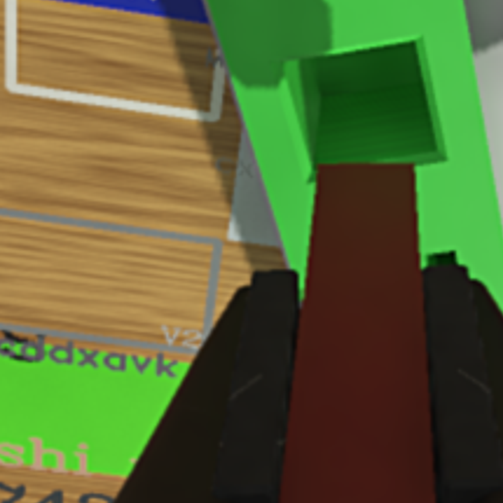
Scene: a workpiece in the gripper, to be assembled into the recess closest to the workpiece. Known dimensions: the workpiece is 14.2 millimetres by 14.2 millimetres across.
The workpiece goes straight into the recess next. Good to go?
No. Twist the workpiece 10.5 degrees counterclockwise, as seen from its rear end. Shift the workpiece 5.5 mm towards the camera. Then slide it straight in.

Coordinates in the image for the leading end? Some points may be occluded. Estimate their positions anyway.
x=367, y=199

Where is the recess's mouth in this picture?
x=361, y=112

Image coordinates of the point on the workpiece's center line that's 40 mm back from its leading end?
x=361, y=450

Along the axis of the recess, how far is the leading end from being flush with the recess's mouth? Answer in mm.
14.6 mm

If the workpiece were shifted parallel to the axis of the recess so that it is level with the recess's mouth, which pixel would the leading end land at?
x=368, y=141
